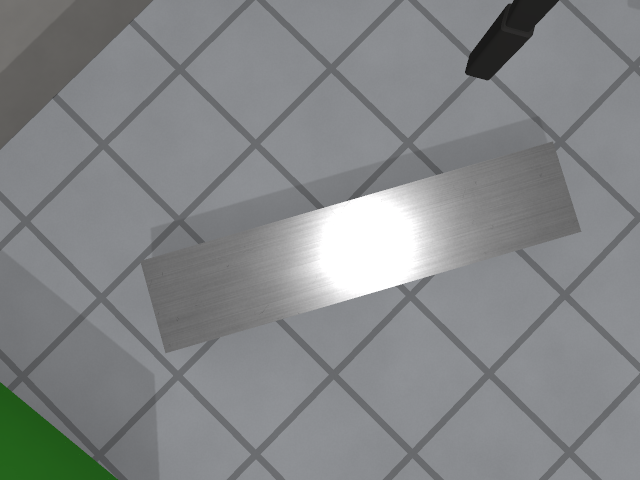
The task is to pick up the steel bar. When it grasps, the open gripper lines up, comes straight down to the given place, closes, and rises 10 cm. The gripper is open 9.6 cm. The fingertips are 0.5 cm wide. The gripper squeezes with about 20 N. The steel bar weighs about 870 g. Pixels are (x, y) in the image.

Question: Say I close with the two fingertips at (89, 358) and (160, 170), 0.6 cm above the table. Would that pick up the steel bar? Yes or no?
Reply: No
